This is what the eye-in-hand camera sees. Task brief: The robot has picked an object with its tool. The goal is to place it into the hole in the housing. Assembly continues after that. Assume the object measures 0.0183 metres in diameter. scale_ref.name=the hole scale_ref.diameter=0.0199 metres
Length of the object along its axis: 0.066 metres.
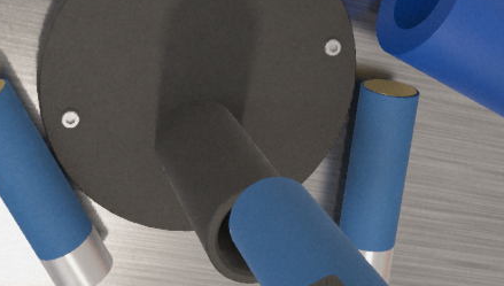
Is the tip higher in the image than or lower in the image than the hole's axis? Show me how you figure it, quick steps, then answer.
Tip at (271,217), hole at (258,235)
Gap along the axis ≈ 32.5 mm
Pushed straight in, it lands at (229,157)
Its miss has a component of 81.5 px up in the image
Scale that way ≈ 3.87 px/mm
Offset = 81.5 / 3.87 = 21.1 mm
Final answer: Higher
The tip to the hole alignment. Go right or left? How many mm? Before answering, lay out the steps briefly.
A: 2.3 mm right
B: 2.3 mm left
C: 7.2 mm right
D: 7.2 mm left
Tip at (271,217), hole at (258,235)
Gap along the axis ≈ 32.5 mm
Pushed straight in, it lands at (229,157)
Its miss has a component of 29.3 px left
Scale that way ≈ 4.07 px/mm
Offset = 29.3 / 4.07 = 7.2 mm
Final answer: C
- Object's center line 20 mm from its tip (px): (305,263)
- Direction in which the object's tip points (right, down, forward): [-0.28, -0.23, 0.93]
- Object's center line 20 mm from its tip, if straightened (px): (304,264)
